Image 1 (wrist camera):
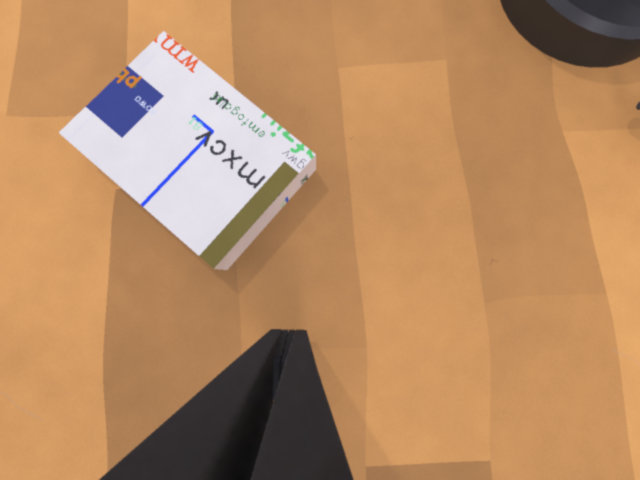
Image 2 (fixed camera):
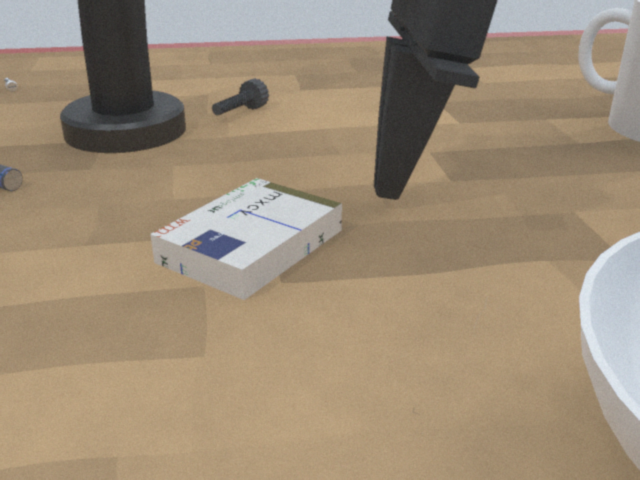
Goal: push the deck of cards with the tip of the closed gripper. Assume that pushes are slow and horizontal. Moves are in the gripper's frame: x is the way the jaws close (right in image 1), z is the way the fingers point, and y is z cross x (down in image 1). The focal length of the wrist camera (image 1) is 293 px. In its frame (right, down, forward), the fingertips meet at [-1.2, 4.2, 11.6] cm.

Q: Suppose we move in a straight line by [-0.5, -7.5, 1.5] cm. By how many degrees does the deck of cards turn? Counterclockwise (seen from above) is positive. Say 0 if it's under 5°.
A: 25

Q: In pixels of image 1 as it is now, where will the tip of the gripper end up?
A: [285, 158]

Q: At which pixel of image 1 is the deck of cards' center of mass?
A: [195, 152]

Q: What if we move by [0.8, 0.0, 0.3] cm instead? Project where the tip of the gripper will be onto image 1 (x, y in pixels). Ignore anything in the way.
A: [309, 342]

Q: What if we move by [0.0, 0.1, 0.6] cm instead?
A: [289, 341]

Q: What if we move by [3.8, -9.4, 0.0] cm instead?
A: [396, 105]
